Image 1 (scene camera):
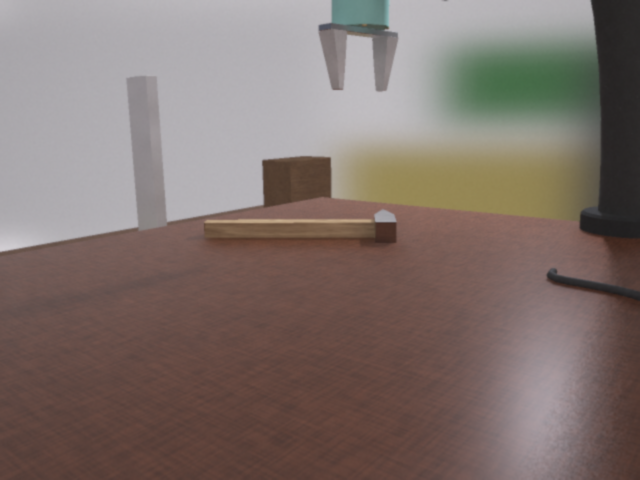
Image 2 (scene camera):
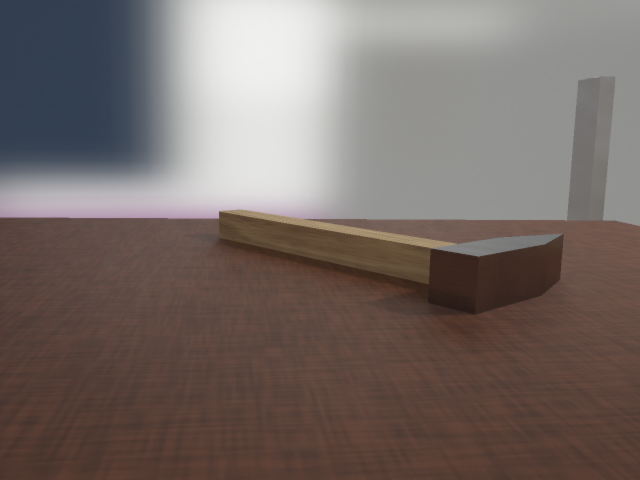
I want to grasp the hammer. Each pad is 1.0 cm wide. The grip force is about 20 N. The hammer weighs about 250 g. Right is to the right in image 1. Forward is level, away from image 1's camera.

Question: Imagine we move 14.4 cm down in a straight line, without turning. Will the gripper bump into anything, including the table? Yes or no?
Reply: Yes
